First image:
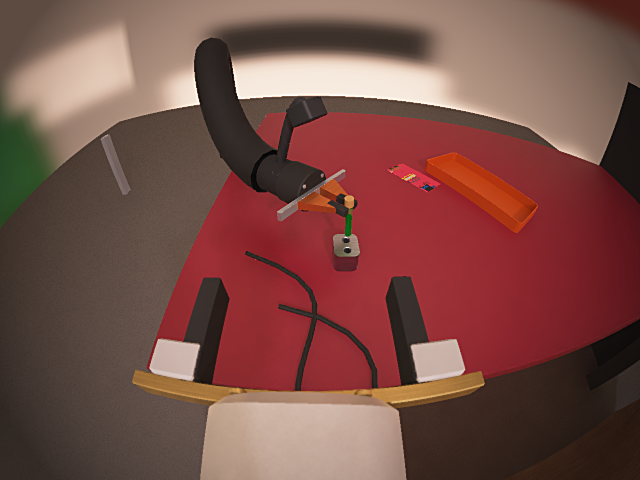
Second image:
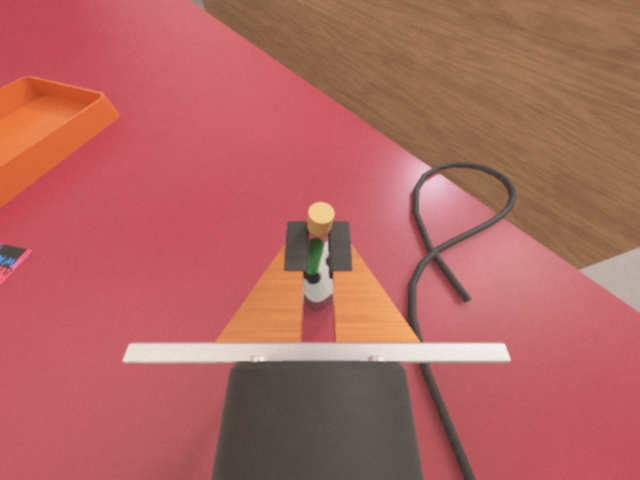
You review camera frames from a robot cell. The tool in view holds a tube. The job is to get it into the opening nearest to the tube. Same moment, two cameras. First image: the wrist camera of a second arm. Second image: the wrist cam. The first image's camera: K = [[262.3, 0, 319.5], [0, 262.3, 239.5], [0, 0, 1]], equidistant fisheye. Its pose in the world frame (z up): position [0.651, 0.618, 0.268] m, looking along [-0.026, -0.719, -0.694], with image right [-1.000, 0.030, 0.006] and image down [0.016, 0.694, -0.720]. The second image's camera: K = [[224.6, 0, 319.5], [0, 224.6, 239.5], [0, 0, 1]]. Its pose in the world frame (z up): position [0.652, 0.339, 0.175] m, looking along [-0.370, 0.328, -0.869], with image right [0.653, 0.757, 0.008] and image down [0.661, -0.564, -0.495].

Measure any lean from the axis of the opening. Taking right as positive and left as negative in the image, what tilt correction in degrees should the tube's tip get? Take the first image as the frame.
-3°

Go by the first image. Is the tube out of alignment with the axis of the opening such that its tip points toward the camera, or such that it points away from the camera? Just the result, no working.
Away

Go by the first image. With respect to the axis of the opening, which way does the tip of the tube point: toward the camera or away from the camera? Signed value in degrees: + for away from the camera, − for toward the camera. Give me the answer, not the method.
4

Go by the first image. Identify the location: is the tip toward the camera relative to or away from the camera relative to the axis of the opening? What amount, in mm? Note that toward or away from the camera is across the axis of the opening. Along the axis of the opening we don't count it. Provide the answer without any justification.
Toward, 0.5 mm
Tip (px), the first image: [347, 234]
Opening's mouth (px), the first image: [346, 240]
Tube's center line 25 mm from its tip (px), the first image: [348, 221]
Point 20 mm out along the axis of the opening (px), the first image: [347, 228]
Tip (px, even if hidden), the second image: [311, 268]
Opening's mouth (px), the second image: [312, 276]
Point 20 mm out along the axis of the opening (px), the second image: [312, 264]
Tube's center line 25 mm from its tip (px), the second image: [314, 251]
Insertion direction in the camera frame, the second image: [-0.01, 0.49, 0.87]
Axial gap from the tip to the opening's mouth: 9.9 mm
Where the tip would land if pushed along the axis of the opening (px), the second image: [312, 274]
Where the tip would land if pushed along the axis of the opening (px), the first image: [347, 240]

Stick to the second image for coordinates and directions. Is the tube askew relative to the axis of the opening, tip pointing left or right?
Left

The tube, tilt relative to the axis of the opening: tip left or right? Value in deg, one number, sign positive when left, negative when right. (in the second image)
5

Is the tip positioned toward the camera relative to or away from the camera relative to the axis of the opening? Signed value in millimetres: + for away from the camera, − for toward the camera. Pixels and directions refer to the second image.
1.8

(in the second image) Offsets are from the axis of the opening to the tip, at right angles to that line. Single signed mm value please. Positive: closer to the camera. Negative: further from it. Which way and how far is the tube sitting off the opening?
-1.8
